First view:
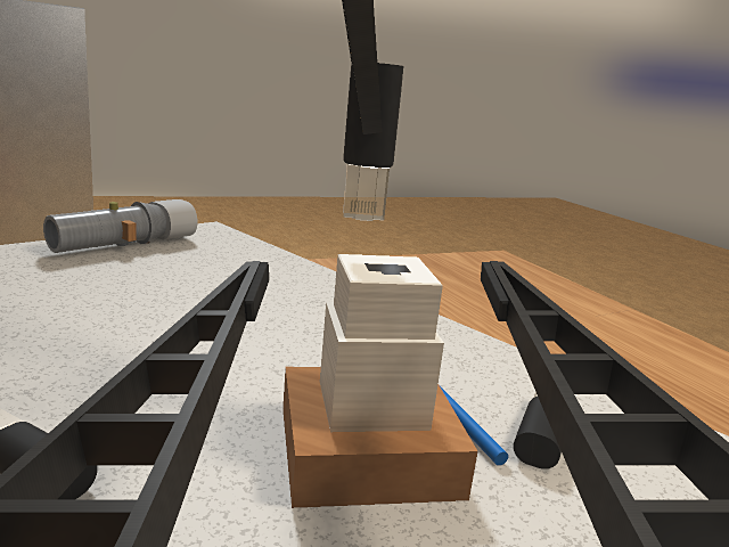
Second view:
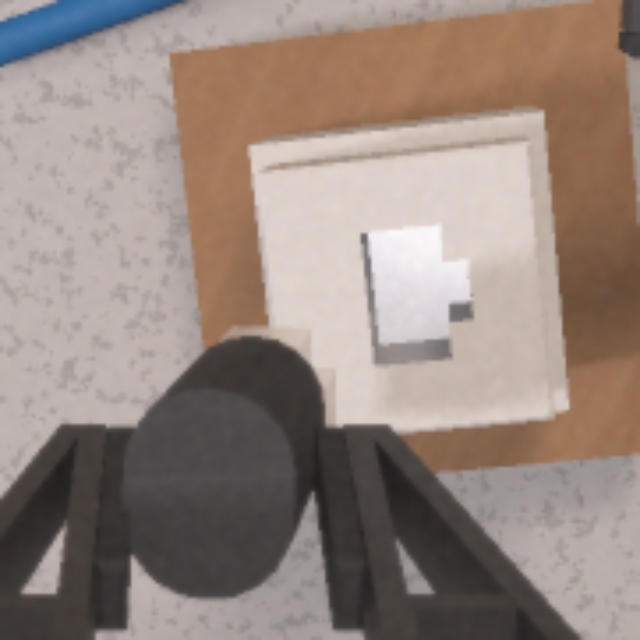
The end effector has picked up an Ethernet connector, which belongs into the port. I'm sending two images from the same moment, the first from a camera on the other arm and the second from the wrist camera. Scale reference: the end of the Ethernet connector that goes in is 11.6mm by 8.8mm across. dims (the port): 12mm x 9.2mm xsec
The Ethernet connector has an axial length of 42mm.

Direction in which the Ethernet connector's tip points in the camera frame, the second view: [0.14, -0.19, 0.97]
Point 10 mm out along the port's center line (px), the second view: (404, 309)
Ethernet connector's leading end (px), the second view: (271, 394)
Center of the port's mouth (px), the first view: (387, 268)
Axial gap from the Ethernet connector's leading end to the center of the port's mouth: 11 mm
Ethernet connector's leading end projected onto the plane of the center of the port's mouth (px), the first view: (359, 254)
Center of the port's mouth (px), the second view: (406, 296)
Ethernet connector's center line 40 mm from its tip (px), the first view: (377, 70)
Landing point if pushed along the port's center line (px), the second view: (281, 375)
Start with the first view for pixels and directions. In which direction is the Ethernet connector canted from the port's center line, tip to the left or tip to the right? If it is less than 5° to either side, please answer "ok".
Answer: ok
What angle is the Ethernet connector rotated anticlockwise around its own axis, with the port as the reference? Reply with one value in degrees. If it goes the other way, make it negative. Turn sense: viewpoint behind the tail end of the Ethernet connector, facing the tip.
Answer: -7.6
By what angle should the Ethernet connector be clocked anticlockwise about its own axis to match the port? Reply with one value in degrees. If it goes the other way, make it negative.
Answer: +7.6
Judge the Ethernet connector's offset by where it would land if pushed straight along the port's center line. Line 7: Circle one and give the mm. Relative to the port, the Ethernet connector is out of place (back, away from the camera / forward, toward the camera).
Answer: Back, away from the camera, 10 mm
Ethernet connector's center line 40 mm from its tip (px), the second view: (211, 490)
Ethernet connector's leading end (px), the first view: (363, 216)
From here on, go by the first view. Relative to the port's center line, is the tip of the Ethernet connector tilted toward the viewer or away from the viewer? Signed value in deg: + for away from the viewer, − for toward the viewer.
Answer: -0.8
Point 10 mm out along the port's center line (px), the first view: (391, 233)
